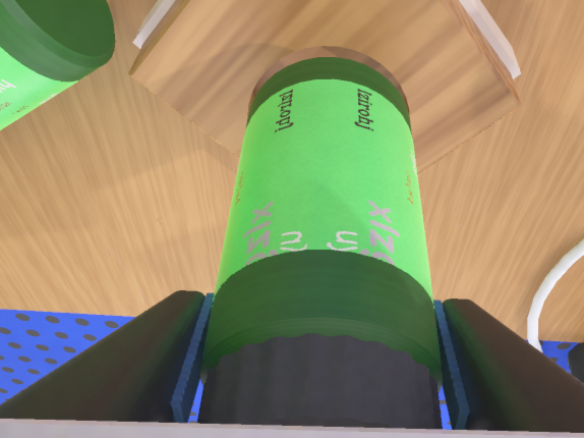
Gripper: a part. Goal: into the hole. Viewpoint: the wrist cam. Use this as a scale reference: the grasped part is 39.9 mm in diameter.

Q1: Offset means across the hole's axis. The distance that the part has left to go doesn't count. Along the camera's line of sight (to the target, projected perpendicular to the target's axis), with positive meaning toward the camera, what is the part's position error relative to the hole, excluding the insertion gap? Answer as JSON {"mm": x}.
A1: {"mm": 10.8}
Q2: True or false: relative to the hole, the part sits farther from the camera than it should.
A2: False
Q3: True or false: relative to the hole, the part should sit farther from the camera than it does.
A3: True
